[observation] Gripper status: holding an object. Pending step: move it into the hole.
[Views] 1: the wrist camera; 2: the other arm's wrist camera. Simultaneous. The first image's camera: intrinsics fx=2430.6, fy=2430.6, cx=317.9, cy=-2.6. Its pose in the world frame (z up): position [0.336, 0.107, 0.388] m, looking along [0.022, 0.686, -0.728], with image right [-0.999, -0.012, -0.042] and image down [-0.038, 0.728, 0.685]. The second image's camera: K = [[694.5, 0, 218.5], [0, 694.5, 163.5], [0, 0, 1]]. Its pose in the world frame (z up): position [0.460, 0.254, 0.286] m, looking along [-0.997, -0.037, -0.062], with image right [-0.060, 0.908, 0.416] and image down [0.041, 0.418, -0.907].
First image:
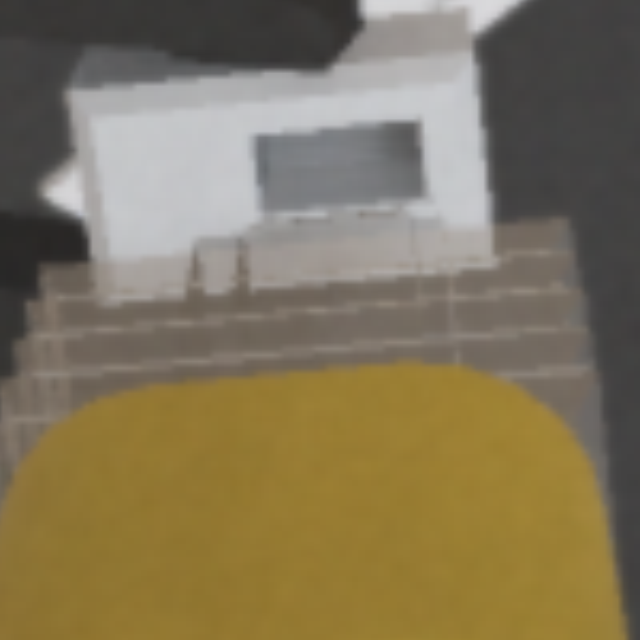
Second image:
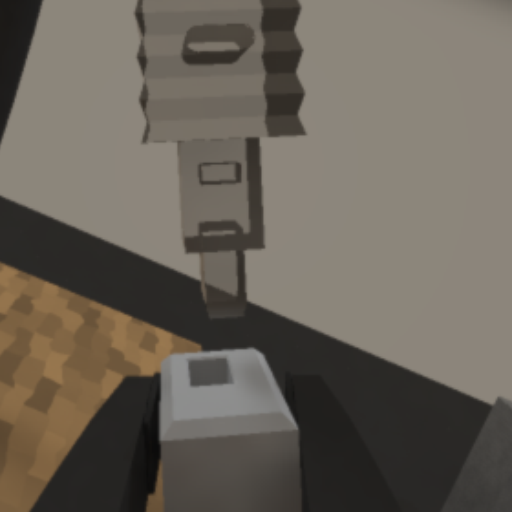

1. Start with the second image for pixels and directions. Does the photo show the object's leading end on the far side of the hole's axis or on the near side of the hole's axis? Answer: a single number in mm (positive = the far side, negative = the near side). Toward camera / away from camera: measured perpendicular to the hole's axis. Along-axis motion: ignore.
-0.3
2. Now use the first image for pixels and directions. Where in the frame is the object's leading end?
(333, 247)
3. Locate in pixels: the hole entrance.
(338, 168)
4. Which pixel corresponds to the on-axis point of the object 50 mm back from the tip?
(313, 540)
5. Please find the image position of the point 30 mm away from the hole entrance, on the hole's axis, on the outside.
(329, 304)
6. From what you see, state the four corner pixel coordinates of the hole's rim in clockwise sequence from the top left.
(251, 137), (417, 121), (426, 200), (261, 216)
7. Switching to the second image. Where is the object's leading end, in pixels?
(223, 309)
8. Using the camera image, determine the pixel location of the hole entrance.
(209, 370)
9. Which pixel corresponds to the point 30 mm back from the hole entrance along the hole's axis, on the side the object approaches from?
(201, 202)
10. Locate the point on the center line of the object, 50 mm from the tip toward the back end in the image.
(209, 25)
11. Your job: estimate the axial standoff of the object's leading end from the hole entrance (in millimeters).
10.9 mm
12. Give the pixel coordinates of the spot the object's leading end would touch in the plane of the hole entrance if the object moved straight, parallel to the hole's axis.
(226, 369)
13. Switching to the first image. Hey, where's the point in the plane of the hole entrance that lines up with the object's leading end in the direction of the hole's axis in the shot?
(336, 201)
